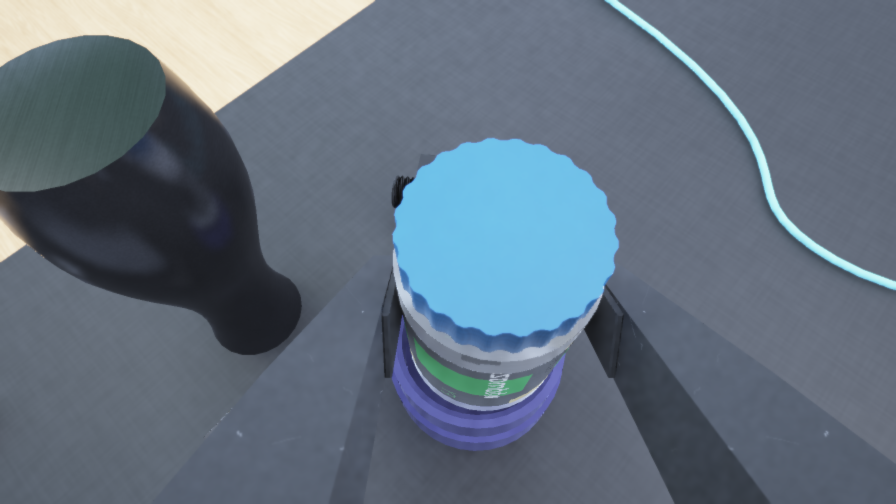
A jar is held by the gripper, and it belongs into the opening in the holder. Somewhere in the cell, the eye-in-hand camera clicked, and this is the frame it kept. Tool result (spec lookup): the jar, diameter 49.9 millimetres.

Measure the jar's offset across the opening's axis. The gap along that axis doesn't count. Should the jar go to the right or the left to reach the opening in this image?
The left

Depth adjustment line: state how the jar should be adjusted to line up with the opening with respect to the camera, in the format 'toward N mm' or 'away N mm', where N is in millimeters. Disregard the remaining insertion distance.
away 2 mm

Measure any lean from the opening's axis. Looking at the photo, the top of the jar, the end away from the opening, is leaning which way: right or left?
right

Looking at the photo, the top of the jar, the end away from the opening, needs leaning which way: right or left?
left
